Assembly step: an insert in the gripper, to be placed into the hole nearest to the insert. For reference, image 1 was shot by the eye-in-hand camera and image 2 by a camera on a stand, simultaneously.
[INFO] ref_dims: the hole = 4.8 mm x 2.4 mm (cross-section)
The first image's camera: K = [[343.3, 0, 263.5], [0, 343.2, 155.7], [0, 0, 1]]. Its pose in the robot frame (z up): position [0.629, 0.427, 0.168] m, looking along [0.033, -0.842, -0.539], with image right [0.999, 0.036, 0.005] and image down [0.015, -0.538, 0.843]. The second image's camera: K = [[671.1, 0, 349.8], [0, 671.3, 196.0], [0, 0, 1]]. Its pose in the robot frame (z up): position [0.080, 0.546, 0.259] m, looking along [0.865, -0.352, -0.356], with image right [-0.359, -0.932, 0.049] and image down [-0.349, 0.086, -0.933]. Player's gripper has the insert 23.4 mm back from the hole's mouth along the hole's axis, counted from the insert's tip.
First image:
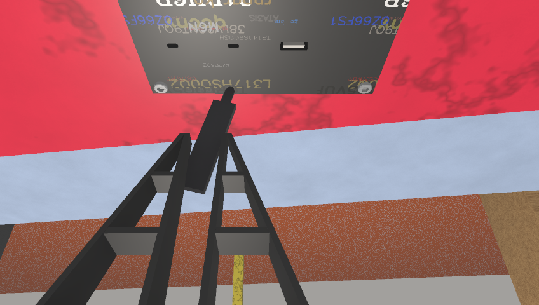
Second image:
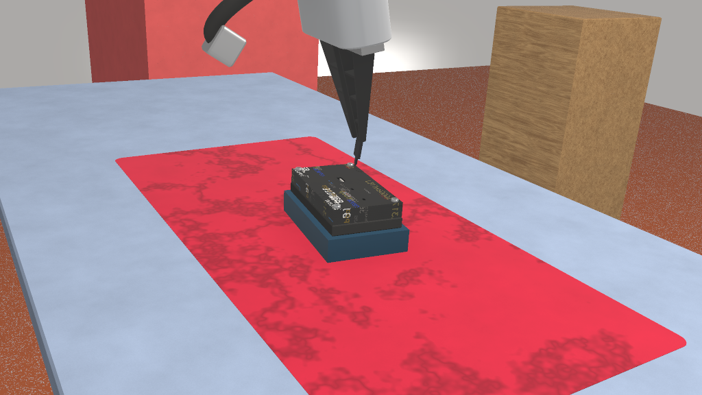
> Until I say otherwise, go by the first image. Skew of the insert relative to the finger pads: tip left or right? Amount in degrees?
right, 13.9°
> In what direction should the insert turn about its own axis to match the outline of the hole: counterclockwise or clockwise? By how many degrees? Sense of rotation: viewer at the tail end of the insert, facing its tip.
Hard to tell from this view: probably between 19.0° clockwise and 12.0° counterclockwise. I'd look again from closer, or from another side.
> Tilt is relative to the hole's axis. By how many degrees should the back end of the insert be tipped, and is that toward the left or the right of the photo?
13.7°, toward the right.
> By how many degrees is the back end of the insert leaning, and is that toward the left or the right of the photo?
13.7°, toward the left.
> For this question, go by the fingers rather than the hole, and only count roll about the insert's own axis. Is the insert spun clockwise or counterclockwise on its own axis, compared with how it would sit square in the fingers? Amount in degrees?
Can't tell exactly from this view: somewhere between 8.0° clockwise and 23.0° counterclockwise. I'd look again from closer, or from another side.
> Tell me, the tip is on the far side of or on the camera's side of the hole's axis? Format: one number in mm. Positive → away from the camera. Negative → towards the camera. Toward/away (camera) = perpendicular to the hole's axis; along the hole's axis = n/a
1.9
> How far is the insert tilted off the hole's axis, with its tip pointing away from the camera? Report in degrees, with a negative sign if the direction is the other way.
-2.3
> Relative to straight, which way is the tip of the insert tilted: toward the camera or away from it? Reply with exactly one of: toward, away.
toward
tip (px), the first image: [231, 87]
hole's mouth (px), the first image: [233, 46]
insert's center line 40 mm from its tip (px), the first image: [199, 169]
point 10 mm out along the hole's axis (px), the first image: [232, 61]
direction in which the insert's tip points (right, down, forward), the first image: [0.23, -0.82, 0.52]
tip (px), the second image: [355, 164]
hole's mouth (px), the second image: [352, 189]
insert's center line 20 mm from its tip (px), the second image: [358, 145]
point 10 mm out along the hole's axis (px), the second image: [352, 178]
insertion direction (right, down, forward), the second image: [-0.05, 0.93, 0.36]
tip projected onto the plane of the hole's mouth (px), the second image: [353, 188]
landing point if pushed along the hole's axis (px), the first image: [233, 49]
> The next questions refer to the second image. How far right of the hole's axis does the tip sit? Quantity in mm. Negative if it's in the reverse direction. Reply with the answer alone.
1.8
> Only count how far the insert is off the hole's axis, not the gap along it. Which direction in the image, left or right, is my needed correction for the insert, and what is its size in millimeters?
Left, 1.8 mm
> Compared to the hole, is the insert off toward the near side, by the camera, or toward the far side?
Toward the far side, 0.7 mm.
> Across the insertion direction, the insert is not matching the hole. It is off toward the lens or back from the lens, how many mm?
Back from the lens, 0.7 mm.
